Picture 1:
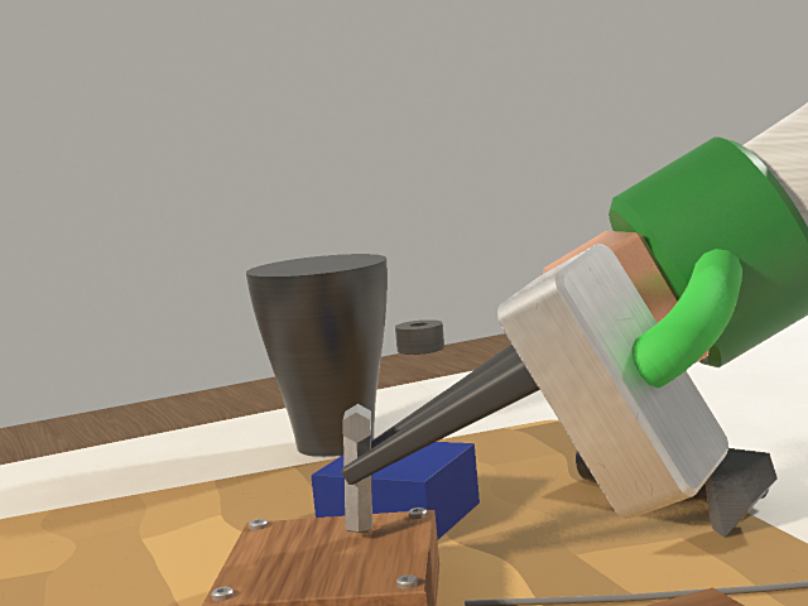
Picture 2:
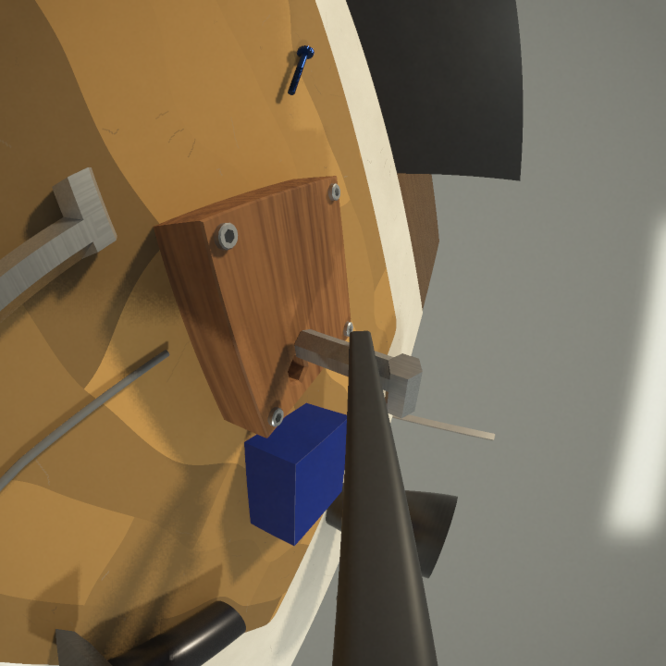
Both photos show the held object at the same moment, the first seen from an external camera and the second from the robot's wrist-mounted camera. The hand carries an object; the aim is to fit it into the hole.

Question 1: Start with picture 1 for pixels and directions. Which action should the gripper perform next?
Swing the object's back end 5° left and 5° to the near side, pivoting on its tip. Turn it 4° clockwise, as seen from its back end. Move the object 2.1 mm right and 11.0 mm to the far side. Then guide it straight in.
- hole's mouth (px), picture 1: (365, 525)
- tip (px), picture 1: (359, 529)
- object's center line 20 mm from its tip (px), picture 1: (357, 468)
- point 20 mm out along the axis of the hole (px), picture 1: (359, 468)
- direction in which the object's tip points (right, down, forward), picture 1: [0.02, 1.00, 0.07]
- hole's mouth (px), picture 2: (298, 368)
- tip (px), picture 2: (301, 342)
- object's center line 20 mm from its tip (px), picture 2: (358, 362)
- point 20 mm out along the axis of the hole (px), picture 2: (352, 382)
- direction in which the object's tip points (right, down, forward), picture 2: [-0.86, -0.28, 0.43]
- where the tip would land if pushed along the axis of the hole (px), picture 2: (293, 340)
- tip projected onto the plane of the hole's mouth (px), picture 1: (360, 538)
